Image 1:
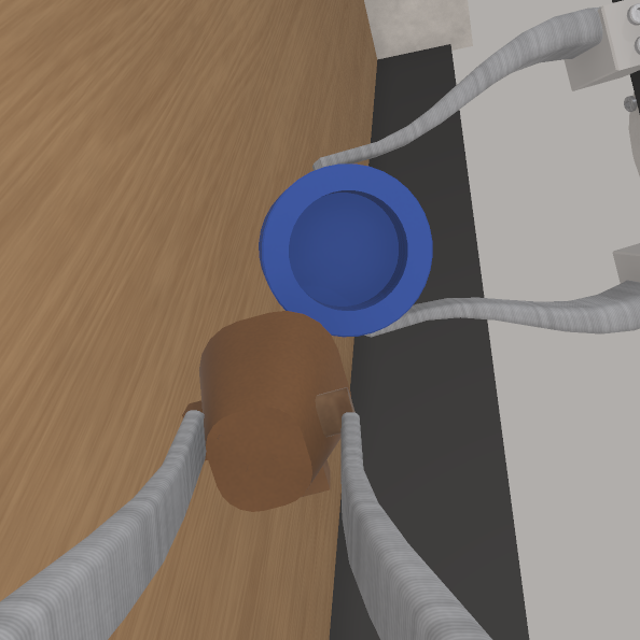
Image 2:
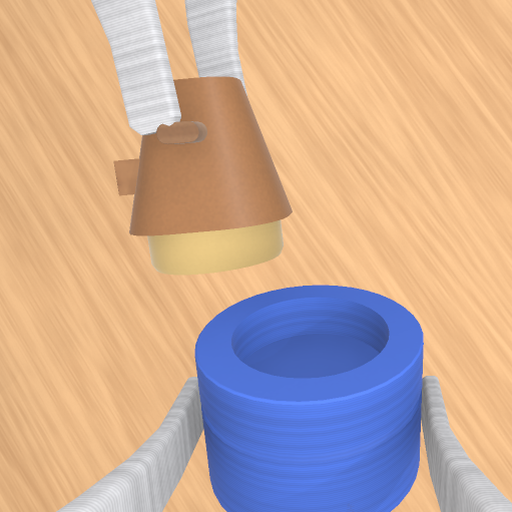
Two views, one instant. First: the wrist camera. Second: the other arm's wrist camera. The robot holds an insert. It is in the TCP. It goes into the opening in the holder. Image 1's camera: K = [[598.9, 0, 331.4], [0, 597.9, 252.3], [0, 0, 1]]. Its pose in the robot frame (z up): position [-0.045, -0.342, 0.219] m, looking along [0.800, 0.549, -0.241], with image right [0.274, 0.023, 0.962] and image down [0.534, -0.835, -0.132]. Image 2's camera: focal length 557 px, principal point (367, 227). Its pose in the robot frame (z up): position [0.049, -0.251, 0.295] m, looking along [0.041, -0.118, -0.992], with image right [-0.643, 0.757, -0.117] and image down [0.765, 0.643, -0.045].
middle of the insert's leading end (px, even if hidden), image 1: (279, 374)
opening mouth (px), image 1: (349, 250)
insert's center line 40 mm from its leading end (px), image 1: (259, 458)
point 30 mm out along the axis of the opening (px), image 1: (375, 255)
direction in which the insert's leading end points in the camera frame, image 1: [0.00, -0.17, 0.99]
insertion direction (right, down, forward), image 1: [-0.15, -0.04, 0.99]
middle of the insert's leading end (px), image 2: (220, 259)
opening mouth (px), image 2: (311, 332)
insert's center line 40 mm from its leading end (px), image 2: (196, 84)
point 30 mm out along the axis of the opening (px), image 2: (304, 183)
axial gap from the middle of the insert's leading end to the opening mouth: 5 mm
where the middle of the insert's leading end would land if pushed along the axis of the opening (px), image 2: (222, 278)
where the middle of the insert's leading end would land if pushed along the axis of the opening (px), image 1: (278, 369)
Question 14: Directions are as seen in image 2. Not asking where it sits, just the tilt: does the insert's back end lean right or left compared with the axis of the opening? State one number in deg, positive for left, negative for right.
3
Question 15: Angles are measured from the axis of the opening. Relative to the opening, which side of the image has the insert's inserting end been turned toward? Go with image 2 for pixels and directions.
Right
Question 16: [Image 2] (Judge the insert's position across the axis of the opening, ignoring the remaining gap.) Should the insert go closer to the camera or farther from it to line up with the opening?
Closer
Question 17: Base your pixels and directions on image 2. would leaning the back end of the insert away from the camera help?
no
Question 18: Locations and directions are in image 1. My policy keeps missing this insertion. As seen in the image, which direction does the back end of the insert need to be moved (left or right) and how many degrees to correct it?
Right, 8 degrees
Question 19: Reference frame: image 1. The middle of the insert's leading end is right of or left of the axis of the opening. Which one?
left
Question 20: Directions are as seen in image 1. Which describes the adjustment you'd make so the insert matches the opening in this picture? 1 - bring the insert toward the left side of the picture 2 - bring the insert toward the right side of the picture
2
